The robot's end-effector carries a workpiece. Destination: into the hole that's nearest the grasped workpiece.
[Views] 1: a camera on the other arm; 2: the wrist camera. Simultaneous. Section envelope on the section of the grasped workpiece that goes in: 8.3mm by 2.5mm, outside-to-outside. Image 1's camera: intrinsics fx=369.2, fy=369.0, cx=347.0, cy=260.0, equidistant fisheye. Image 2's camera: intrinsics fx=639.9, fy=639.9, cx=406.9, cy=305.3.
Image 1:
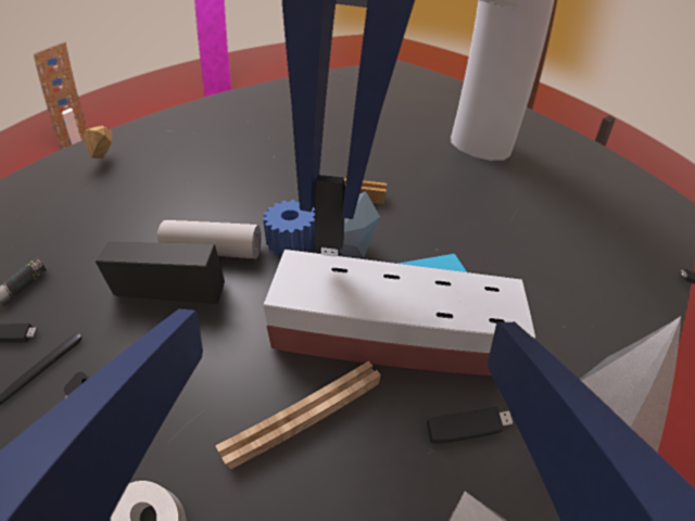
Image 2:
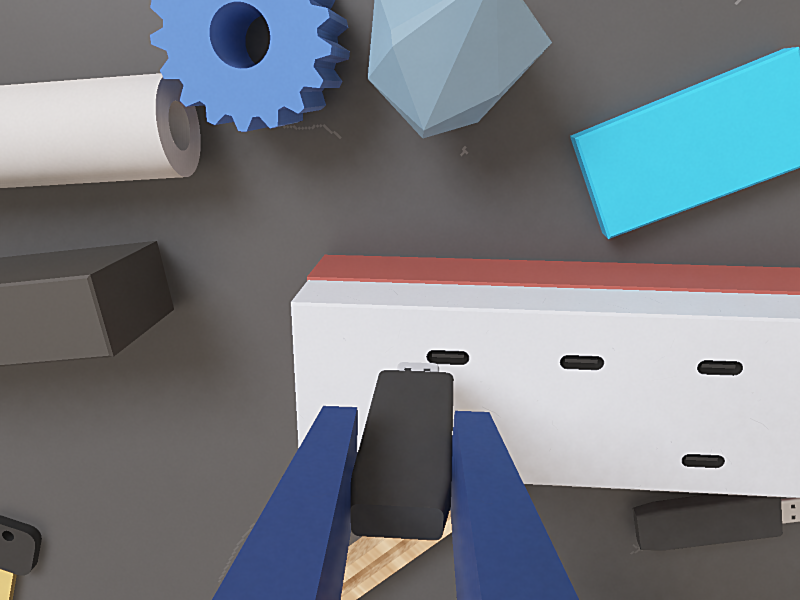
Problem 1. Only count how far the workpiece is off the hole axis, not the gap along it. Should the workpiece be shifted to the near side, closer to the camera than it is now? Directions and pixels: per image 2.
No
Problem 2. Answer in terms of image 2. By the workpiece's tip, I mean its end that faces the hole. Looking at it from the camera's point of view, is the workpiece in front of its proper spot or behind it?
front
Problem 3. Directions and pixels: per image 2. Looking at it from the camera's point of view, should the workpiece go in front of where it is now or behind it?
behind
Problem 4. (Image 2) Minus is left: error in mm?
-5.7 mm
